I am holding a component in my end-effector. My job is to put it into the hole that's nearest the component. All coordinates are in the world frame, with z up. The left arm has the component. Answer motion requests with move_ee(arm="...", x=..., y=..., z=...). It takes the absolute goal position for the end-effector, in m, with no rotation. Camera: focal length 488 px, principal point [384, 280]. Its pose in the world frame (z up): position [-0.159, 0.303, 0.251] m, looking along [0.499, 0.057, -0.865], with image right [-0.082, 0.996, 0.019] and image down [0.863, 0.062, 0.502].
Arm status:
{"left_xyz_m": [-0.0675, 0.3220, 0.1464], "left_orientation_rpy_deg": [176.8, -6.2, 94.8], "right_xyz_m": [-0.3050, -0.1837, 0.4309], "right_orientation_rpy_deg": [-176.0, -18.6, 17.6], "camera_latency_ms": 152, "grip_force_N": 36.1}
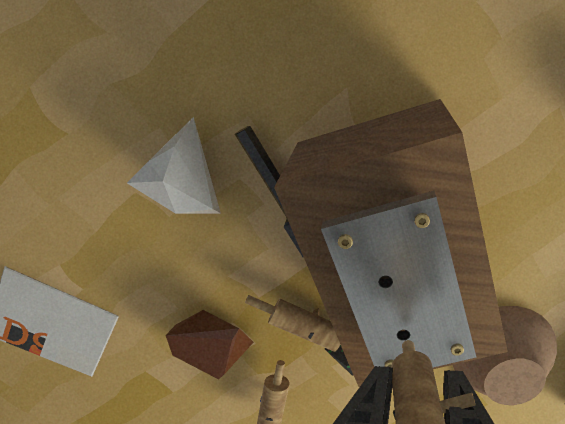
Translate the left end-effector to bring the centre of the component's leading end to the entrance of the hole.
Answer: move_ee(arm="left", x=-0.0662, y=0.3210, z=0.1395)

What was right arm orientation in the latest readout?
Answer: [-176.0, -18.6, 17.6]
